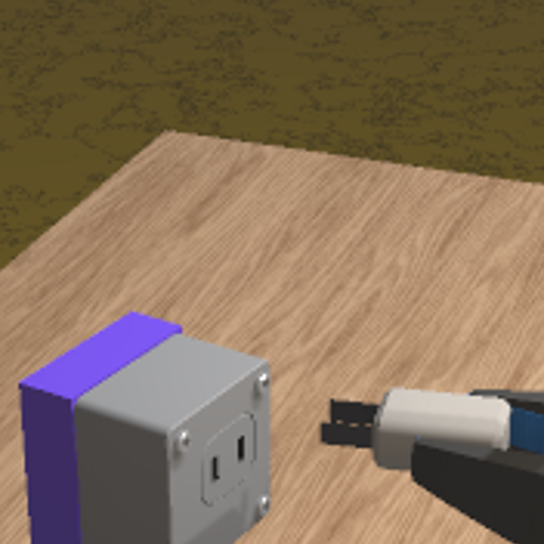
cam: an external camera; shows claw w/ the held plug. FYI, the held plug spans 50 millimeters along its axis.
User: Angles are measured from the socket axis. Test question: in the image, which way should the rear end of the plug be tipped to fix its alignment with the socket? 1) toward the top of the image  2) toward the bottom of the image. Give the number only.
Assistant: 2

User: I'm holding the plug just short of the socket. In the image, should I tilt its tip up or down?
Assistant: Up

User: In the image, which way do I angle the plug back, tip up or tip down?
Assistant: Tip up

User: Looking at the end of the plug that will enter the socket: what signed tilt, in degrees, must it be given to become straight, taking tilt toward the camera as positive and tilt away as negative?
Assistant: -16°

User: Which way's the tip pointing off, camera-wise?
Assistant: Toward the camera.

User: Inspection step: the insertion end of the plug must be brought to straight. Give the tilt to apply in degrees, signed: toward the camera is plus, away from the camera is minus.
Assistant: -16°

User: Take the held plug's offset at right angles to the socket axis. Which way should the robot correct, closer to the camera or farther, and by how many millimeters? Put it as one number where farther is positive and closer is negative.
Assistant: -18 mm

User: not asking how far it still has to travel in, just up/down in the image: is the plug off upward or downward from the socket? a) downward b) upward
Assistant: b
